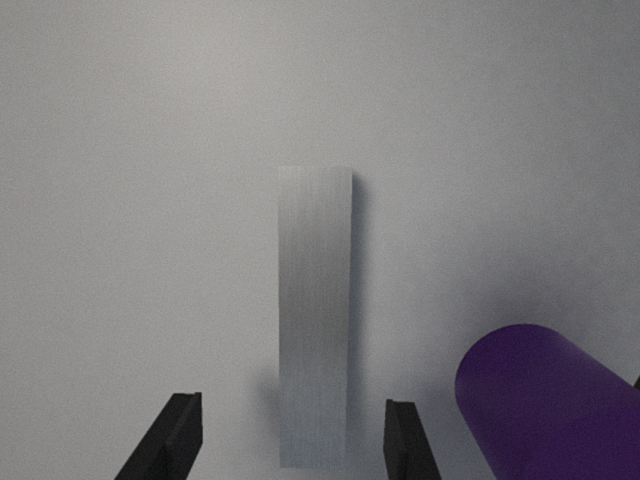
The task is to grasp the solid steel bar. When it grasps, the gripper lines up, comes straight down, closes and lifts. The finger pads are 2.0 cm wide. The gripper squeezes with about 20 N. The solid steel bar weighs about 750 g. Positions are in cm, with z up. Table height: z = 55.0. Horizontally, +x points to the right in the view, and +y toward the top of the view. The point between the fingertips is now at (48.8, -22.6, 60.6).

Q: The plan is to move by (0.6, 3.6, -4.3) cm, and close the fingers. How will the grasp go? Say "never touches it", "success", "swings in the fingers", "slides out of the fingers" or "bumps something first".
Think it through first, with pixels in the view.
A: Open fingertips: (243, 282) and (387, 287)
Their height above the table: 1.3 cm
Way in: clear.
The fingers overlap it by 1.2 cm from their tips.
Width at the pads: 2.8 cm
Once gripped, the pads press on it head-on.
Weight: about 750 g
Center of mass: (314, 316), 1.5 cm horizontally from the middle of where it's gripped
The pads can hold that.
Answer: success

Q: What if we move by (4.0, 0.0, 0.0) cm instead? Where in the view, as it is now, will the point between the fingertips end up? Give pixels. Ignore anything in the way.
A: (410, 422)

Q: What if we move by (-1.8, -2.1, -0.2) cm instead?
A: (245, 468)

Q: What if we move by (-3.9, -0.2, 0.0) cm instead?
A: (183, 425)
